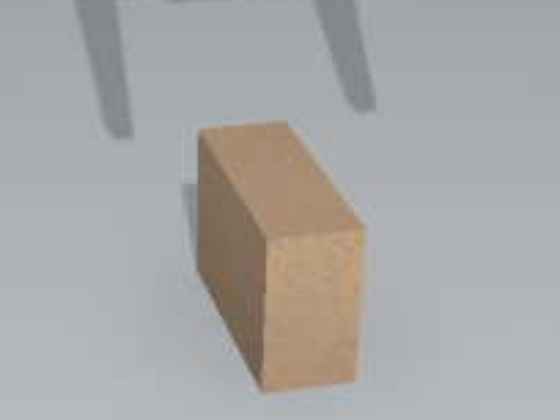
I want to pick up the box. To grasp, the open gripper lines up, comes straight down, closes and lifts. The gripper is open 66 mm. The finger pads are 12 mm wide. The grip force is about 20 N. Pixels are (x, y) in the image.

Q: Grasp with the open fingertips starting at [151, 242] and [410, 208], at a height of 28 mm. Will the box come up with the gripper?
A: Yes.
